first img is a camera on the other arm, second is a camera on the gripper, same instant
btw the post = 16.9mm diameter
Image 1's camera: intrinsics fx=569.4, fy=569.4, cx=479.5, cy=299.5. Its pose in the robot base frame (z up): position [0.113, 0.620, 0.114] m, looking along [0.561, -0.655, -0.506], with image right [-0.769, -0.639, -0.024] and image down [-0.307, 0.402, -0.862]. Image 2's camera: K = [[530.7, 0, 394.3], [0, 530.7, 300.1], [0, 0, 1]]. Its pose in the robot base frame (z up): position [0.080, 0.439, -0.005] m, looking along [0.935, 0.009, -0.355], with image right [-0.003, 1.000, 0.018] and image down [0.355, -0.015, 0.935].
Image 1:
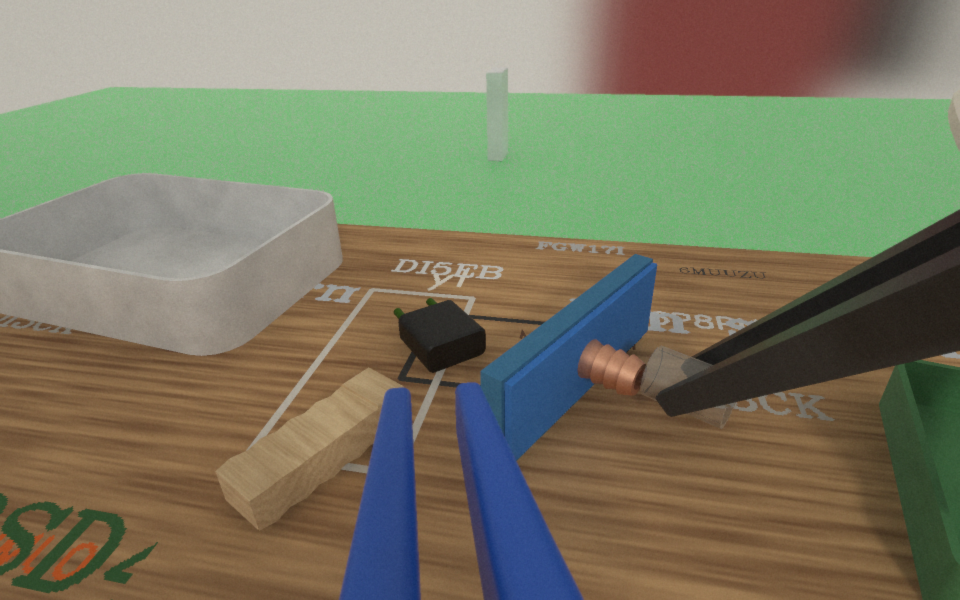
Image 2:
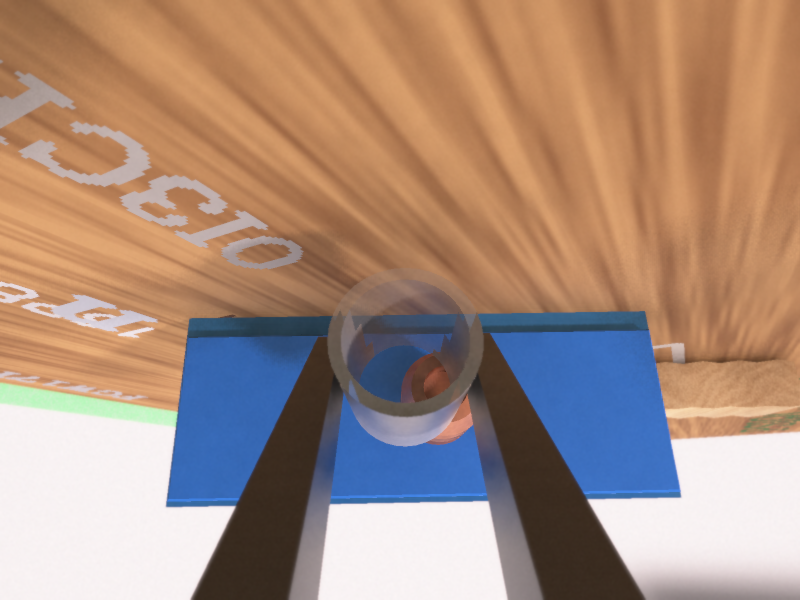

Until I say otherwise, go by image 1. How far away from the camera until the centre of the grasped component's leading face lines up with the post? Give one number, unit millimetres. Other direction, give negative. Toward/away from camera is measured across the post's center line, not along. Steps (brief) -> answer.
Image 1: leading end at [651, 370], post at [639, 379]
Image 2: leading end at [404, 389], post at [445, 387]
Let g be the gap along the axis, d the offset away from image 1's camera, and s the offset downward in image 1
s ≈ -5.3 mm
In image 1 it looks 3.0 mm out along the axis: 0.96 g + 0.29 d = 3.0
In image 2 it looks -6.8 mm across the axis (right is positive): -0.98 d + 0.2 s = -6.8
Solving: g = 1.4 mm, d = 5.9 mm
So: -5.9
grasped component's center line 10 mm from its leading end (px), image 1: [676, 380]
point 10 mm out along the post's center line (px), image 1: [663, 389]
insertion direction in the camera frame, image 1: [-0.77, -0.31, 0.56]
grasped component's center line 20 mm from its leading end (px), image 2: [405, 360]
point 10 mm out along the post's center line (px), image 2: [451, 375]
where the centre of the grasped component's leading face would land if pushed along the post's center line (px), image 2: [404, 390]
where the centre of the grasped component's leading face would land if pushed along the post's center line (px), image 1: [648, 368]
